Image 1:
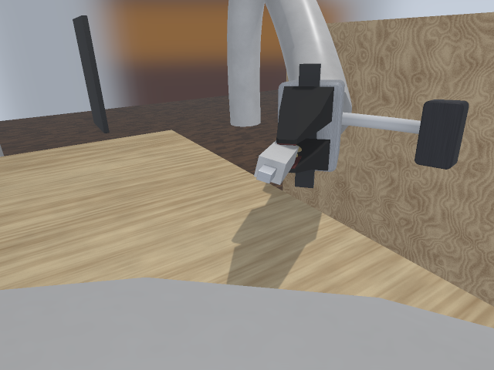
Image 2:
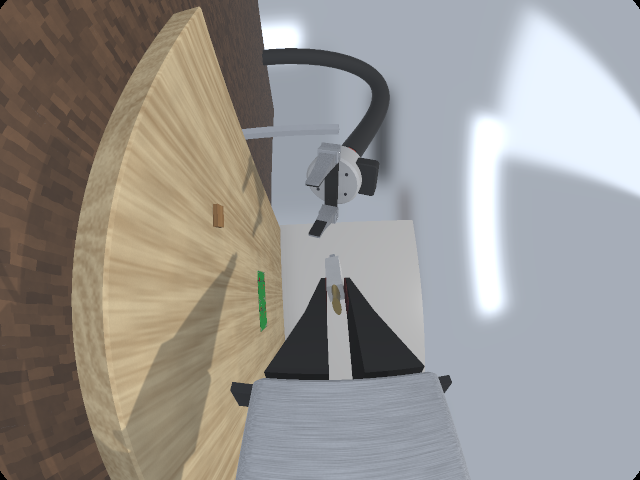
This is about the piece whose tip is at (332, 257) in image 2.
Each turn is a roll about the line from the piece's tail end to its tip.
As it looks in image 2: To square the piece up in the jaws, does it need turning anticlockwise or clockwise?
clockwise
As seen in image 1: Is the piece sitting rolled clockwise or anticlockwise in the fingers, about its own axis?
clockwise
